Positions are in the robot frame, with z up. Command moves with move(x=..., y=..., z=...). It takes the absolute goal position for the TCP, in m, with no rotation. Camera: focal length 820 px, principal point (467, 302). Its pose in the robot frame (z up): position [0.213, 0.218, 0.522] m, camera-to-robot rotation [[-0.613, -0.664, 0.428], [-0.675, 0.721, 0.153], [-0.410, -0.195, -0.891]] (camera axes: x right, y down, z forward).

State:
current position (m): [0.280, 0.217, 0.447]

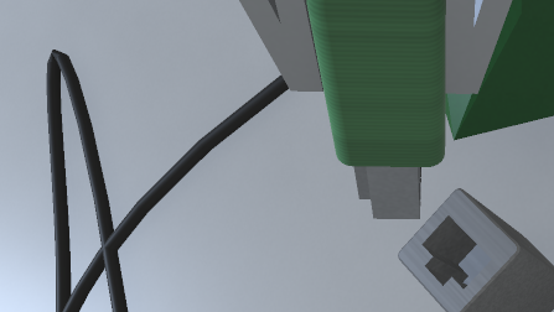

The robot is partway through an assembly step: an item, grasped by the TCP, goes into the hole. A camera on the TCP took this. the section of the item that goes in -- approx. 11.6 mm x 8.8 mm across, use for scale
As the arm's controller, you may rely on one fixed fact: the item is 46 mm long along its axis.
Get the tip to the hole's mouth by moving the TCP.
move(x=0.278, y=0.221, z=0.424)
